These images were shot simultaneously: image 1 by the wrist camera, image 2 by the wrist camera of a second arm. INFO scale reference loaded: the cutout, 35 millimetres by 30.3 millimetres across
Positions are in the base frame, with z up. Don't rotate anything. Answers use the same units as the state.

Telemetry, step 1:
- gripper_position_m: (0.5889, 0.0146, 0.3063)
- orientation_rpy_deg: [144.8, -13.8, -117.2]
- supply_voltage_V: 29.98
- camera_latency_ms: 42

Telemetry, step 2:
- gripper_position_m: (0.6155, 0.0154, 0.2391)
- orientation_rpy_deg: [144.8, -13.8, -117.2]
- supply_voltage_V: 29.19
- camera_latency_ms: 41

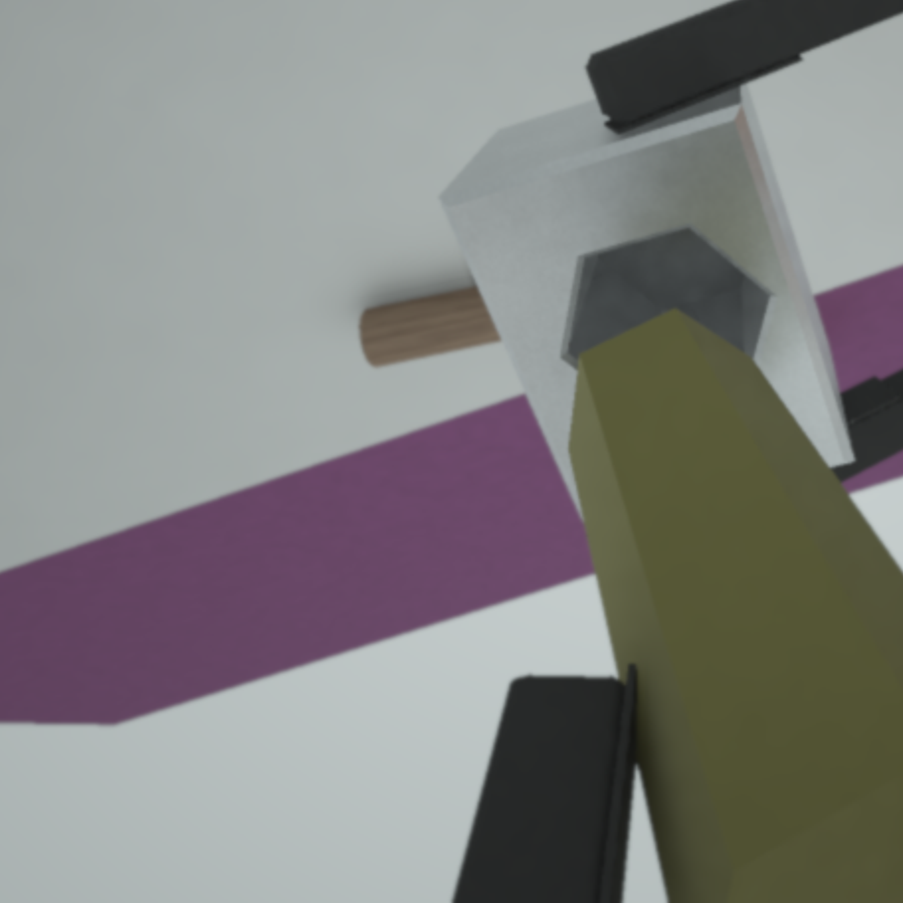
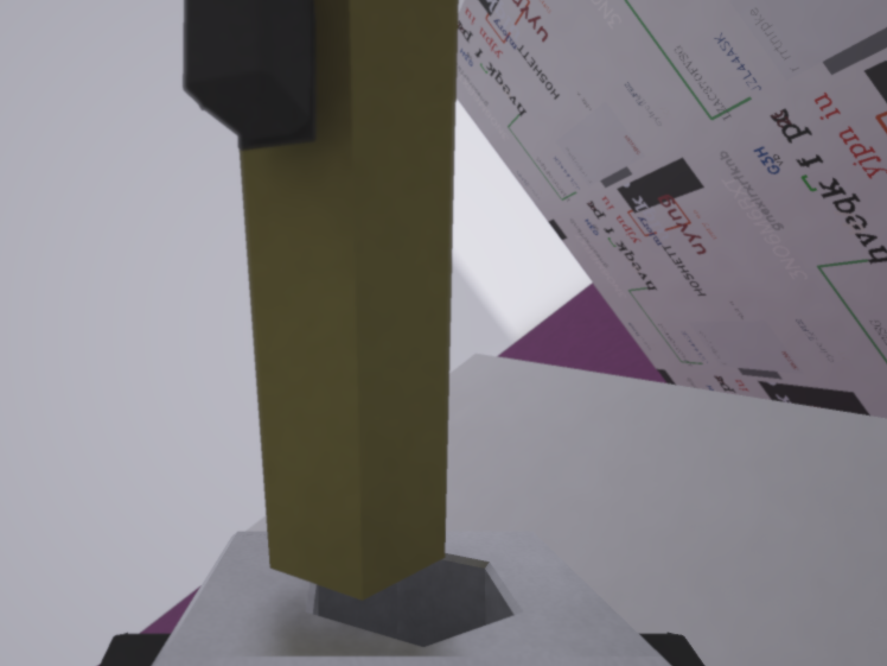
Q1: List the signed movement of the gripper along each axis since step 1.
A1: (0.0266, 0.0008, -0.0672)
